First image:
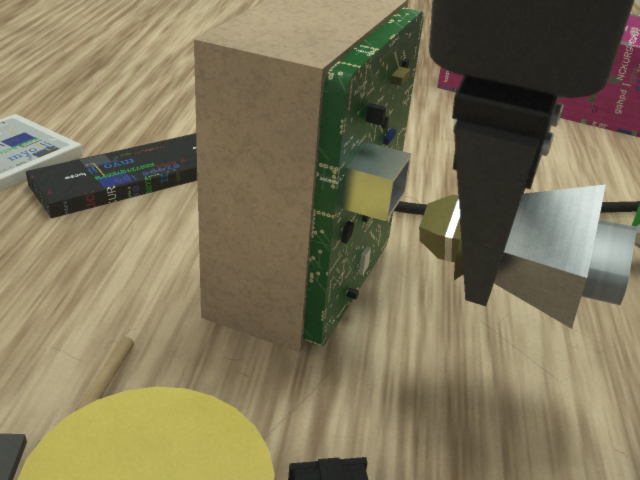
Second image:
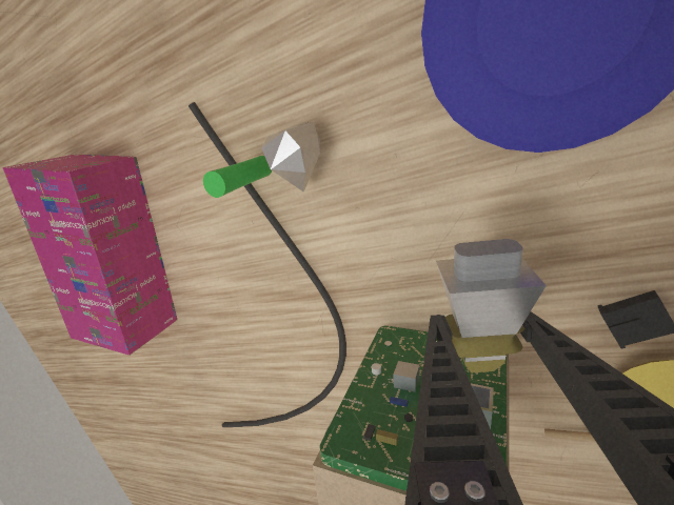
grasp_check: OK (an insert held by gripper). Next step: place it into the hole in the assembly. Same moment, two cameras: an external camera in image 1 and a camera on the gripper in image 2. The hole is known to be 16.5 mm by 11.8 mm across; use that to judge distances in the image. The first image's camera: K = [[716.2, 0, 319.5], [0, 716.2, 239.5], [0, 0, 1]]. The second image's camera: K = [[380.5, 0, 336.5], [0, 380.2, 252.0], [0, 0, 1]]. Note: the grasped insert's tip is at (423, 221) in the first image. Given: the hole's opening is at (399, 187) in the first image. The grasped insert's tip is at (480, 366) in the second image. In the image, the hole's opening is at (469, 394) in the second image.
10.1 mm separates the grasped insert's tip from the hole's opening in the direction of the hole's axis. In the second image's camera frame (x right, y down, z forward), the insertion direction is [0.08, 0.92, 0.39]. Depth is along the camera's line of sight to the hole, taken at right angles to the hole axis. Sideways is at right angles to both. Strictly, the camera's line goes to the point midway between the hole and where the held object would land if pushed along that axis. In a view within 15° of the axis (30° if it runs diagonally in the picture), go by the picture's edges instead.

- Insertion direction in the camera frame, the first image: [-0.92, -0.28, 0.28]
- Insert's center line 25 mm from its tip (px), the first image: (506, 239)
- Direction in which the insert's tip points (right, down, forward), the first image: [-0.93, -0.22, 0.31]
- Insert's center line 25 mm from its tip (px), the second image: (483, 320)
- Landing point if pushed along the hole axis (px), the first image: (392, 213)
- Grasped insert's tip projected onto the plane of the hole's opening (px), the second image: (478, 384)

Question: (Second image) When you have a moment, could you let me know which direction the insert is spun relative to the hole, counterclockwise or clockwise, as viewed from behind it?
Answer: Counterclockwise

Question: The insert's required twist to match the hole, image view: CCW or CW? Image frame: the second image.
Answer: CW

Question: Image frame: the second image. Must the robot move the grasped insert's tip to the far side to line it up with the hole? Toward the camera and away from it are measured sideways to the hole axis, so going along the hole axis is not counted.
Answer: No
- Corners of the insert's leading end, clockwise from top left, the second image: (467, 361), (488, 360), (493, 371), (471, 372)

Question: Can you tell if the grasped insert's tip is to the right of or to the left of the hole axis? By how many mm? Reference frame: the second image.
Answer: Right, 3.5 mm

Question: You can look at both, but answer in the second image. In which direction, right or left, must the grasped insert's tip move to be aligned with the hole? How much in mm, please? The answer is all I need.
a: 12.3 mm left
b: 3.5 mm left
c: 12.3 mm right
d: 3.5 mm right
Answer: b
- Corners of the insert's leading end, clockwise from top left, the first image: (428, 203), (428, 217), (419, 240), (419, 226)

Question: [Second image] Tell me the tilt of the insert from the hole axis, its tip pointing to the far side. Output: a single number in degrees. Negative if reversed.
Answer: 4

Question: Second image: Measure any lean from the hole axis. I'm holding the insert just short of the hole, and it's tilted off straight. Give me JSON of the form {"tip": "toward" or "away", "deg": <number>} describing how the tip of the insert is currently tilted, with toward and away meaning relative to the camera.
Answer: {"tip": "away", "deg": 4}
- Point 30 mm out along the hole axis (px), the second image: (473, 337)
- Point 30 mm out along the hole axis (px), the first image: (495, 213)

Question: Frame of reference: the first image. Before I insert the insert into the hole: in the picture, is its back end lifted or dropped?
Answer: Lifted

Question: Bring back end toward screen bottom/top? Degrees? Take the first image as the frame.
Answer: Toward screen bottom, 4°
